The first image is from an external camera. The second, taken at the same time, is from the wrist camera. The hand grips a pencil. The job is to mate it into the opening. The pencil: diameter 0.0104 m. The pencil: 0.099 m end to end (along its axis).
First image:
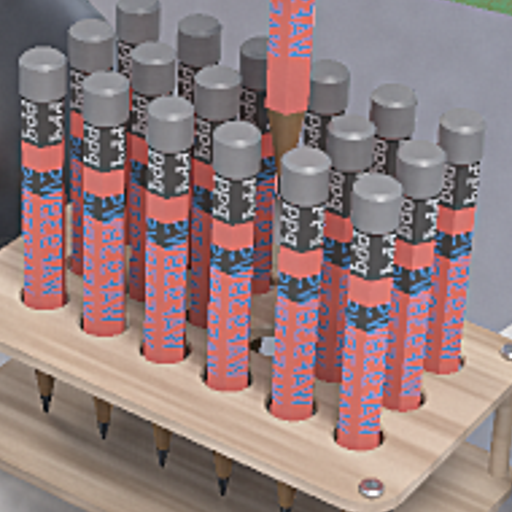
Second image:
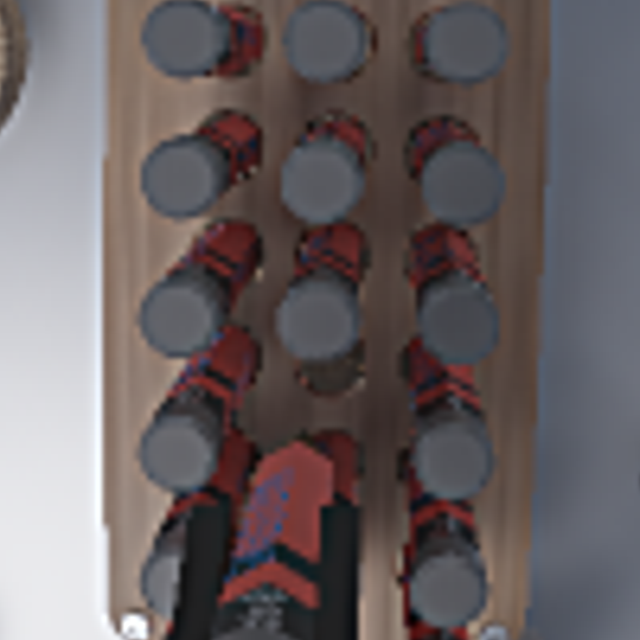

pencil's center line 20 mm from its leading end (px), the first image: (286, 119)
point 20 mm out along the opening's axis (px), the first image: (274, 268)
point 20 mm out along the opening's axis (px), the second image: (327, 387)
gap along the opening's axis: 41.4 mm
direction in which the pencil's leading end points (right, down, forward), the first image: [-0.06, 0.86, 0.51]
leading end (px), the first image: (282, 196)
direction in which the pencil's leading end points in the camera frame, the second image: [0.04, -0.09, 1.00]

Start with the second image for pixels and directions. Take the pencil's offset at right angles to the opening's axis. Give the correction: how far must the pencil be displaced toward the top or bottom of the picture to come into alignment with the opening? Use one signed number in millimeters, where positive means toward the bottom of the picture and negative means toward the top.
-2.4 mm
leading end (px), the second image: (305, 435)
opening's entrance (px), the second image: (331, 362)
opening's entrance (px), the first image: (271, 339)
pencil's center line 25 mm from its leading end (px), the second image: (296, 482)
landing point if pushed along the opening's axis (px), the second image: (316, 376)
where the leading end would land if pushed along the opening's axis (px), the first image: (274, 348)

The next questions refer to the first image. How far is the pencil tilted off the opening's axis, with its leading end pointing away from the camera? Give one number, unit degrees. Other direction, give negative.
0
